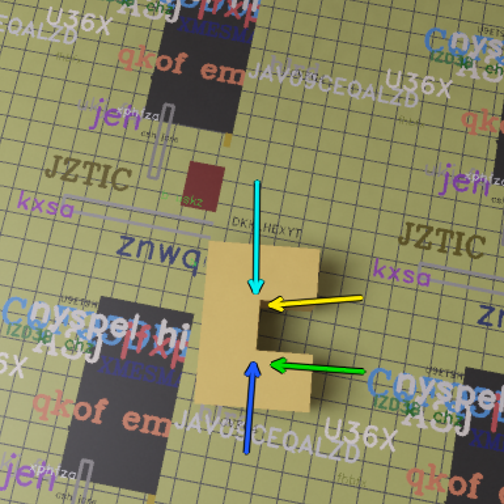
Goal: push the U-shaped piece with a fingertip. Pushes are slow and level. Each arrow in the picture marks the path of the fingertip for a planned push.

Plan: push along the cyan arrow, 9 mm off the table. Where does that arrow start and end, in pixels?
From (257, 182) to (255, 291)

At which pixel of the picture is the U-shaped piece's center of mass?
(253, 327)

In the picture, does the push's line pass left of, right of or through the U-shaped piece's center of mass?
Through it

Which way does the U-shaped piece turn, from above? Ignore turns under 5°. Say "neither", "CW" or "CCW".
neither
